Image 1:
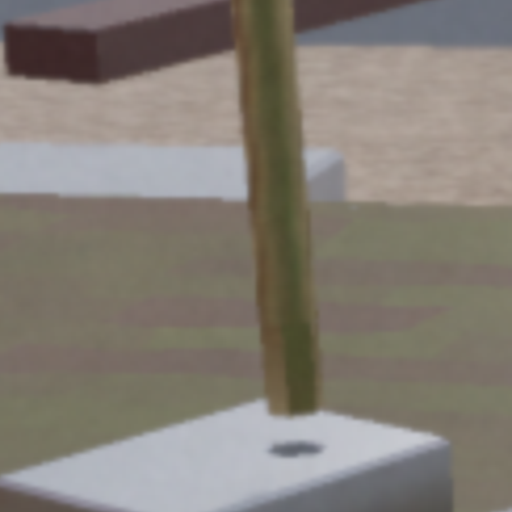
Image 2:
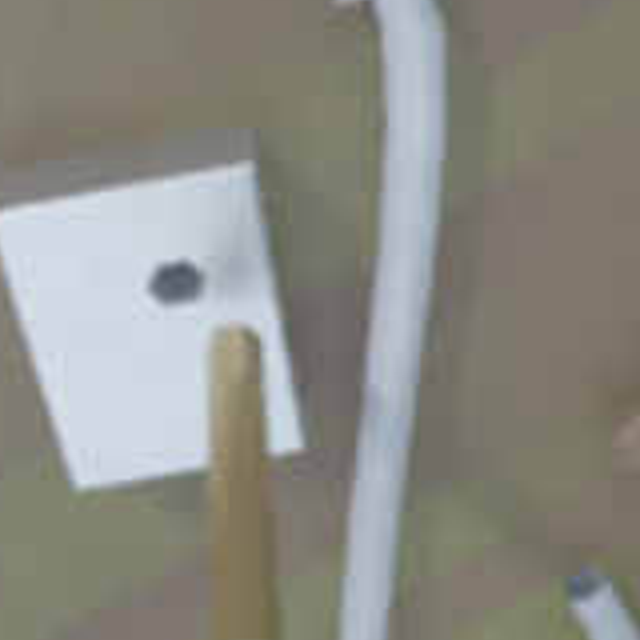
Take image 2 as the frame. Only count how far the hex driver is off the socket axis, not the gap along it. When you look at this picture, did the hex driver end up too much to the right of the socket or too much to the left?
right

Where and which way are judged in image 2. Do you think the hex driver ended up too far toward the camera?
No

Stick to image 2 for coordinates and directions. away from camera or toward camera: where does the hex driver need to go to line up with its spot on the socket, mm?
toward camera, 3.9 mm

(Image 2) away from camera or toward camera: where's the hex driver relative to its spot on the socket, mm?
away from camera, 3.9 mm

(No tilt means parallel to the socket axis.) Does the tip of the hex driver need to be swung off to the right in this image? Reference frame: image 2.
No.

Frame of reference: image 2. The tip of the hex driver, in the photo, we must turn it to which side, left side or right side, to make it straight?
left
